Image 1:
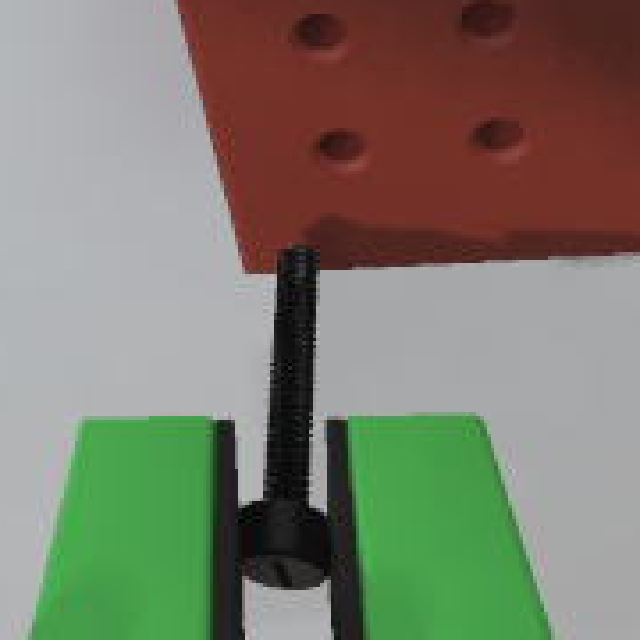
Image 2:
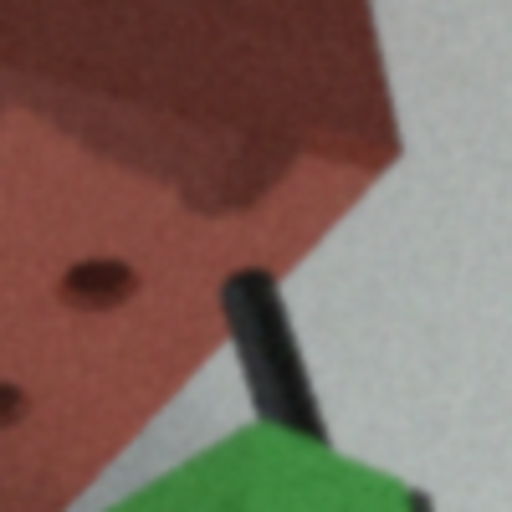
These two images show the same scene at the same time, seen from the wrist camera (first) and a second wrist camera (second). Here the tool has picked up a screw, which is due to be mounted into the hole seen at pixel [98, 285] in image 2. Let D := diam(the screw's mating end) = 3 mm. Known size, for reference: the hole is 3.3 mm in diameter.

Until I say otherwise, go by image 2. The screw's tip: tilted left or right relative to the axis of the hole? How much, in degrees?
left, 7.8 degrees
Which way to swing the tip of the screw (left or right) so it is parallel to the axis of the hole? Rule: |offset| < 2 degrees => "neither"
right
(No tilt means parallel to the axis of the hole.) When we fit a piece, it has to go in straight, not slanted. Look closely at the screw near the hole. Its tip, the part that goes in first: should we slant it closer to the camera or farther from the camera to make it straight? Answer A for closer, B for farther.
A
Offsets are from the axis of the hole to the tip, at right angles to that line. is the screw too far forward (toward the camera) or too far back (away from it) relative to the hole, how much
too far forward, 2.9 mm
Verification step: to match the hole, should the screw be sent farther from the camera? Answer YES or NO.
YES
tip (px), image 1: (298, 255)
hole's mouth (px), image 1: (342, 152)
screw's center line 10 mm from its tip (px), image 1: (291, 402)
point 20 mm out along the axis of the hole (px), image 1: (353, 433)
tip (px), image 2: (246, 286)
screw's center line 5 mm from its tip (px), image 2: (275, 373)
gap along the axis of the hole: 3.2 mm
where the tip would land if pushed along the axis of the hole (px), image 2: (237, 228)
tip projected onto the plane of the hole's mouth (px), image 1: (298, 217)
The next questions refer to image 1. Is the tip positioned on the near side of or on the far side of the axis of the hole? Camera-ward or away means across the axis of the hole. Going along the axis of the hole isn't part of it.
far side
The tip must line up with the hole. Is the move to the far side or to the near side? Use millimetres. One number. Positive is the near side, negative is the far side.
+6.9
